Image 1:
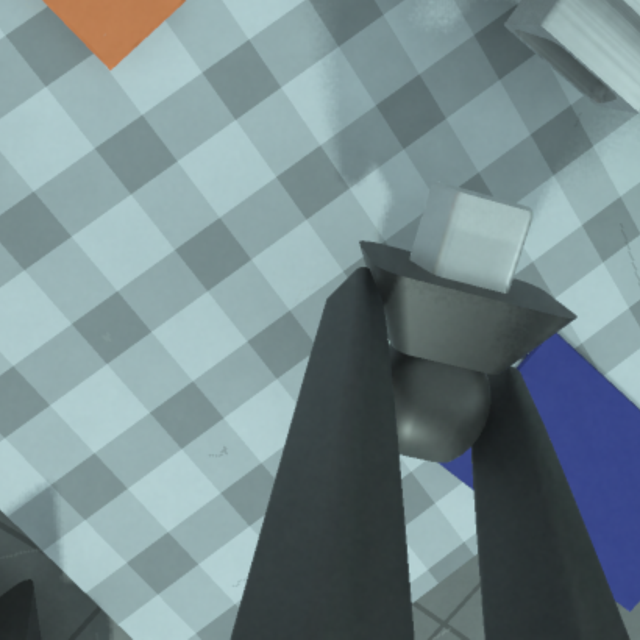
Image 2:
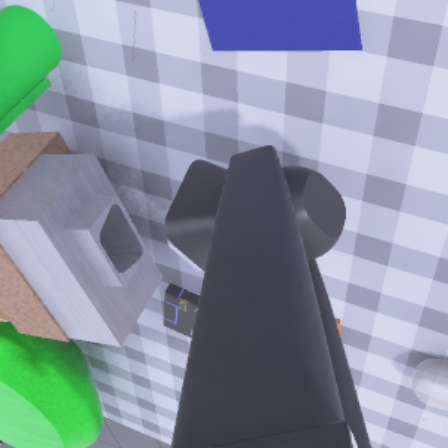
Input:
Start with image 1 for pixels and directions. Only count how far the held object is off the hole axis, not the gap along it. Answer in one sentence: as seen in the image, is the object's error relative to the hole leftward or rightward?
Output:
Its error is rightward.
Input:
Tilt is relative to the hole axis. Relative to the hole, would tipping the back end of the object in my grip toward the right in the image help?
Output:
No
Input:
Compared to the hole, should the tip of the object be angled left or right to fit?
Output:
Right.
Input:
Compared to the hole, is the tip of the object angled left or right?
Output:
Left.
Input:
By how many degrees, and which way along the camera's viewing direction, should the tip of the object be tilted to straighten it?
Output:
9° away from the camera
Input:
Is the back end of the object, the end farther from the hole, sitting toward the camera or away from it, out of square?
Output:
Away from it
